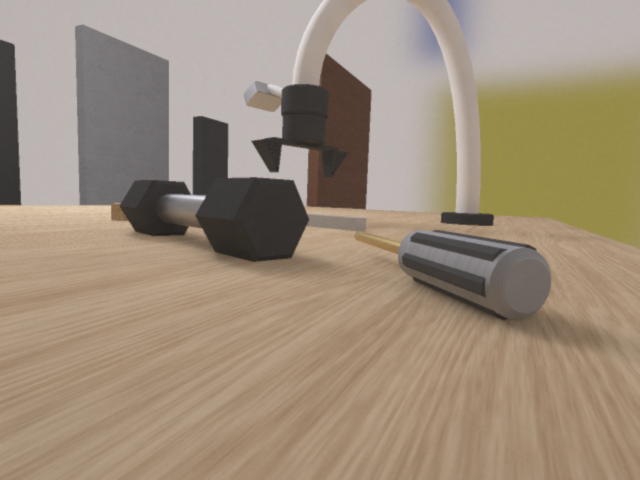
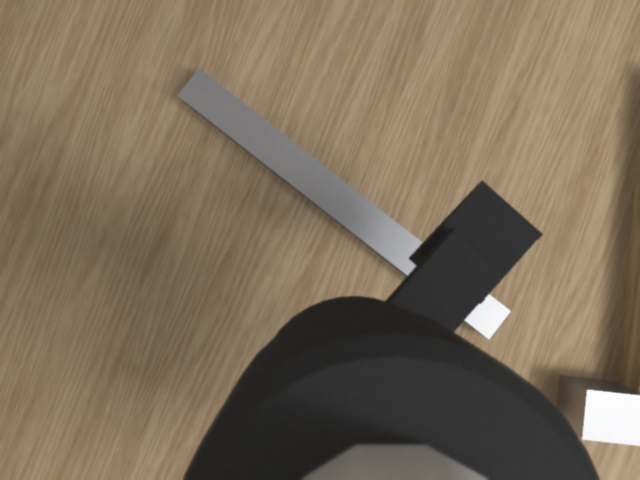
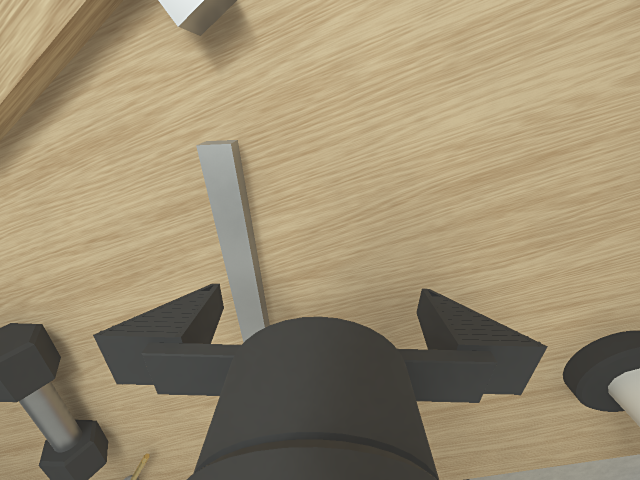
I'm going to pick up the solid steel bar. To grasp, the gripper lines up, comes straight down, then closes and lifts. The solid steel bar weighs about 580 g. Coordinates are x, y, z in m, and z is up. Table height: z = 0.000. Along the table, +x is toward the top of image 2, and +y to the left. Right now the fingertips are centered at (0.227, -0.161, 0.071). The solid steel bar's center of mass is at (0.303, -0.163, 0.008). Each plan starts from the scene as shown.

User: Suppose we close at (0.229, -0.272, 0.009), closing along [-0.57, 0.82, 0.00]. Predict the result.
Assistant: A finger catches its edge, and pushes it aside.

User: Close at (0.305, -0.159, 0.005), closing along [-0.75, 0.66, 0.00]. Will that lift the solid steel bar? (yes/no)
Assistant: yes

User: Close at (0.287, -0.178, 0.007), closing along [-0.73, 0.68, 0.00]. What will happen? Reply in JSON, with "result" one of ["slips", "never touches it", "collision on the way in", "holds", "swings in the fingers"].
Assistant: {"result": "holds"}

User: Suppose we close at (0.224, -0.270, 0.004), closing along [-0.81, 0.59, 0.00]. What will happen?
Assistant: The fingers miss it, and close on air.

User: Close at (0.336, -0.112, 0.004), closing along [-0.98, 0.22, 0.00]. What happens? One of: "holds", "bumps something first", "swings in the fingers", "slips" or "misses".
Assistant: swings in the fingers

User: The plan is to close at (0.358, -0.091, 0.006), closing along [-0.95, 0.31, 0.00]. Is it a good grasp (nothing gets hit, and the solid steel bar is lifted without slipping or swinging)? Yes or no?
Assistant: No

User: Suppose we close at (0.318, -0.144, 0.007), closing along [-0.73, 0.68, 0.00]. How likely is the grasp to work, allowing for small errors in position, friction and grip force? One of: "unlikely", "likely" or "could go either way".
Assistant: likely

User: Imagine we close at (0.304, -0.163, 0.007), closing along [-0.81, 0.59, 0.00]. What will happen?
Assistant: It's held firmly, and lifts cleanly.

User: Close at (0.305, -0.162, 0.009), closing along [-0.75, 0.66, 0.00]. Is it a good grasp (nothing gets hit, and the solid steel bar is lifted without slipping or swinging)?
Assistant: Yes

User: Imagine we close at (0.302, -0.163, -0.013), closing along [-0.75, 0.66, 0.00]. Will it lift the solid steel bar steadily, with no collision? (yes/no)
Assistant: no

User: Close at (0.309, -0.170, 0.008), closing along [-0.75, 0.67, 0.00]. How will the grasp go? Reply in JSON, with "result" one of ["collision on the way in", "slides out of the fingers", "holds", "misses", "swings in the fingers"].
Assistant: {"result": "holds"}
